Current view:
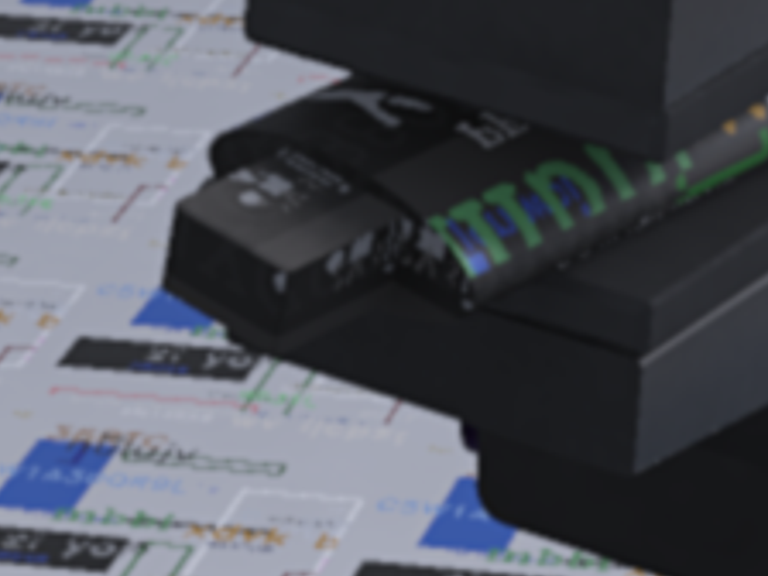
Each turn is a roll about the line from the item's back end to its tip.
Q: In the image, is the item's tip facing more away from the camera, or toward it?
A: Toward

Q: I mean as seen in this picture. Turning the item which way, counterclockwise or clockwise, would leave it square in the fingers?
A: Counterclockwise

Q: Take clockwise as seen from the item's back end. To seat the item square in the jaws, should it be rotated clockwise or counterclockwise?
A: Clockwise
